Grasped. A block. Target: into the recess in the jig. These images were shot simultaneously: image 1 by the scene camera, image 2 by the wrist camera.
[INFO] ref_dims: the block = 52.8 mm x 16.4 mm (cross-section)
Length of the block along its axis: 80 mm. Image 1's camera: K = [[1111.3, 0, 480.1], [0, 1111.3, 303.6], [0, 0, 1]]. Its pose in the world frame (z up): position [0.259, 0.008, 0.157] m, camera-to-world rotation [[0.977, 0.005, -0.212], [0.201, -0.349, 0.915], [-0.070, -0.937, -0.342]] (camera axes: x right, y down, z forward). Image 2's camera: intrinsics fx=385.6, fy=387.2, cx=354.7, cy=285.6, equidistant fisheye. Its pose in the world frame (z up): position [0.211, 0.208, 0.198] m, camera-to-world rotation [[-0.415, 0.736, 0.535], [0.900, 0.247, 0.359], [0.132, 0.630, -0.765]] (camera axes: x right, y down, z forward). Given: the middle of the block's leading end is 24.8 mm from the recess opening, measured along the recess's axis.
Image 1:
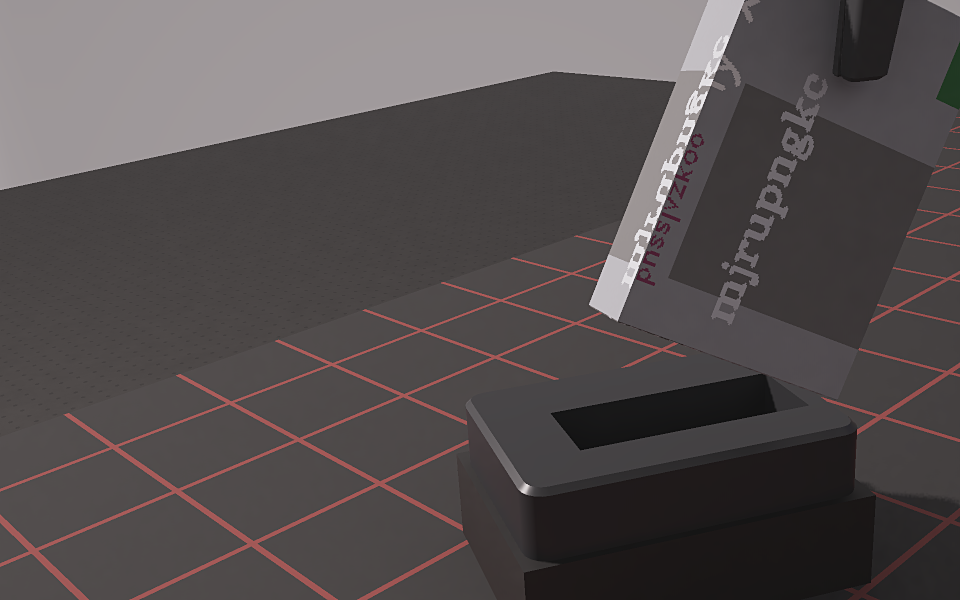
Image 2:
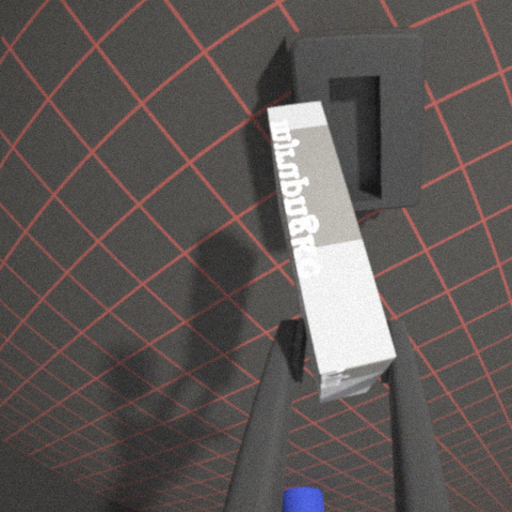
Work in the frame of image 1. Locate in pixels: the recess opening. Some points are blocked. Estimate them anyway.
[678, 409]
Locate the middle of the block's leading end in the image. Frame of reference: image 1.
[712, 353]
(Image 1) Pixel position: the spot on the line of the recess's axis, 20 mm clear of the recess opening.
[677, 330]
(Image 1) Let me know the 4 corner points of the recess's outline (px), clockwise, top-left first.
[550, 413], [765, 372], [809, 405], [580, 450]
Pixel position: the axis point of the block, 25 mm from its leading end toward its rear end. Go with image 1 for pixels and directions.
[758, 240]
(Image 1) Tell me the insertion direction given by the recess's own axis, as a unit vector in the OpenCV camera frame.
[0.07, 0.94, 0.34]
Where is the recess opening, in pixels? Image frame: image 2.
[357, 142]
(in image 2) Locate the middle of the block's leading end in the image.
[296, 160]
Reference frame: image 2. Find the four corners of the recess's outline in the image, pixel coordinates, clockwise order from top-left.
[328, 78], [380, 75], [381, 199], [337, 203]
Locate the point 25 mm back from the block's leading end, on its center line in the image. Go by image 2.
[308, 216]
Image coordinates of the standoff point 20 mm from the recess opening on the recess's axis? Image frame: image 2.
[364, 158]
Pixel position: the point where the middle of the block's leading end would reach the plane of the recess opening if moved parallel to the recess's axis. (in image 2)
[296, 139]
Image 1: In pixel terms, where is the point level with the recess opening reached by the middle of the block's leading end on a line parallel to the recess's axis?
[712, 459]
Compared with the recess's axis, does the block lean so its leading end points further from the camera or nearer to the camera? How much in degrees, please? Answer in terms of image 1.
19° nearer
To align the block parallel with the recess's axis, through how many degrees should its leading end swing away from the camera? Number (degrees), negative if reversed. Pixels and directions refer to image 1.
+19
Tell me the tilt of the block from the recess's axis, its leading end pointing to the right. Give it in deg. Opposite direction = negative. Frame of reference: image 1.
-22
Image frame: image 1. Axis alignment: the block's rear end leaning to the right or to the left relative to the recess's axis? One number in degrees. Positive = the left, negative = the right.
-22
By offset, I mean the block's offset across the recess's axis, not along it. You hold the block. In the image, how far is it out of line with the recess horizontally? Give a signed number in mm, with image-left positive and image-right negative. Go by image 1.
-7.5 mm
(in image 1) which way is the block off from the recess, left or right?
right
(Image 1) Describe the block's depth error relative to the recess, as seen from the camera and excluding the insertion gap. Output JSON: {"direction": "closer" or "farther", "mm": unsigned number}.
{"direction": "closer", "mm": 24.6}
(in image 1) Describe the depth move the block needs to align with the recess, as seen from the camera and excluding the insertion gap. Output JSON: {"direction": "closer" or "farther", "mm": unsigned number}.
{"direction": "farther", "mm": 24.6}
